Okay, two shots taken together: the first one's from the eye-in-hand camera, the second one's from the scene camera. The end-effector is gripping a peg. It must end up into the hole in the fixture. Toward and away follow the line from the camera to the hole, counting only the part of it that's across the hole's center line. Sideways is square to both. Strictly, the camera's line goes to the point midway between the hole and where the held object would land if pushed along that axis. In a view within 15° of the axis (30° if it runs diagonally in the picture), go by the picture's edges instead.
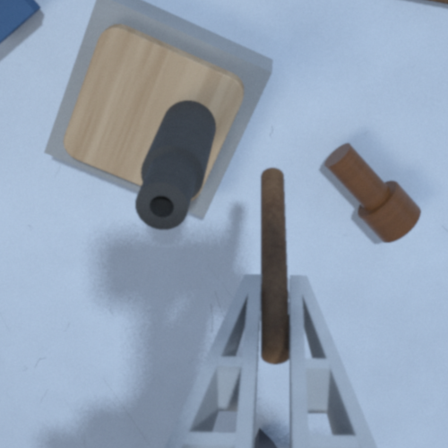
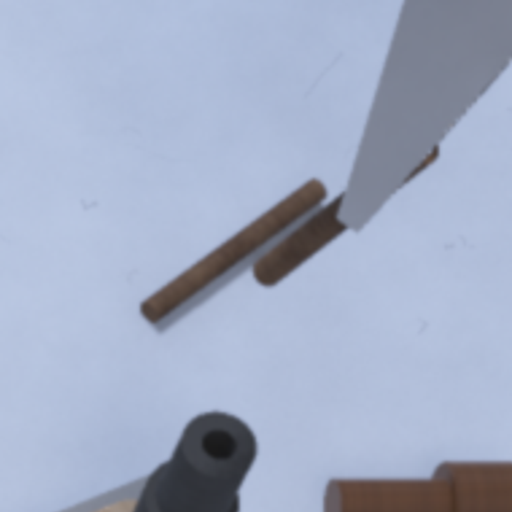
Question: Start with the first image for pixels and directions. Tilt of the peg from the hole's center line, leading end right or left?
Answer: Left
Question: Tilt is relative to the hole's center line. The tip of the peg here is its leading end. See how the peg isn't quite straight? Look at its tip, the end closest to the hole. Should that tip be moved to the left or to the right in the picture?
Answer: Right
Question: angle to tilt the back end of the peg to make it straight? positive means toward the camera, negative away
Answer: +15°
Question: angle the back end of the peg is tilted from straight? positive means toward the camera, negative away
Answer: -15°
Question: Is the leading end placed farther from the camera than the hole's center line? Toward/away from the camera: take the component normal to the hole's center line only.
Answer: No
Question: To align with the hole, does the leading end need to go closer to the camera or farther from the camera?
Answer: Farther
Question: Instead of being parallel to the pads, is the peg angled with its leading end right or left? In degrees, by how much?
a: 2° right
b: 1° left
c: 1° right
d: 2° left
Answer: d
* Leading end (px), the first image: (272, 176)
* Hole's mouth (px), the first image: (161, 206)
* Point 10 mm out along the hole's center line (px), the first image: (155, 225)
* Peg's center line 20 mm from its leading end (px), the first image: (273, 237)
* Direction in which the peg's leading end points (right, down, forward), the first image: [-0.01, -0.67, 0.74]
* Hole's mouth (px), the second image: (219, 444)
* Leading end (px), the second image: (266, 272)
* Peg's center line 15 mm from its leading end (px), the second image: (310, 238)
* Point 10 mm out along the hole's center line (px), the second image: (233, 415)
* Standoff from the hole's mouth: 9.1 mm
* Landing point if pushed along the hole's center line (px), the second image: (252, 301)
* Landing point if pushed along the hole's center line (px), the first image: (273, 161)
